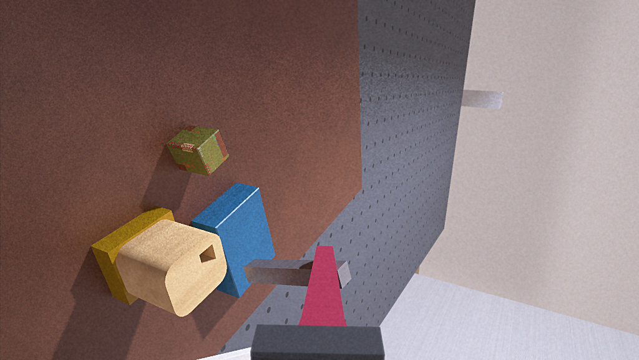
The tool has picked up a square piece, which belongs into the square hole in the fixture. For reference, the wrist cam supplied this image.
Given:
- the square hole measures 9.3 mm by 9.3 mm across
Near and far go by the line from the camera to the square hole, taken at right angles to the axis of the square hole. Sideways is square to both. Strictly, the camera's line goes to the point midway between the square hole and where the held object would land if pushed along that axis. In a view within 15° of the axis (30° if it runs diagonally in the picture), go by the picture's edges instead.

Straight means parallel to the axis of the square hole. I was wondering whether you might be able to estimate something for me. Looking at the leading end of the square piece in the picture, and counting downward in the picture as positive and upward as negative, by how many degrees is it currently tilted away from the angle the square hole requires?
+11°
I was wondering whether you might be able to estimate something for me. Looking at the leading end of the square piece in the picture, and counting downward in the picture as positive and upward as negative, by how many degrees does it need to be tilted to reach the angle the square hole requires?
-11°
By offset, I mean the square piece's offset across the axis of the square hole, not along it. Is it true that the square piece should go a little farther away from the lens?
No
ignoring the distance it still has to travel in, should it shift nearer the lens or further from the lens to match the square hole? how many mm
nearer the lens, 5.1 mm
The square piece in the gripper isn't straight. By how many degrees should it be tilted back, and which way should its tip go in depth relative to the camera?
13°, tip toward the camera
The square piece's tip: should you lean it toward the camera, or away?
toward
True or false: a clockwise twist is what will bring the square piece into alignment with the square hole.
False
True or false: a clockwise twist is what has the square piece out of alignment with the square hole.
True
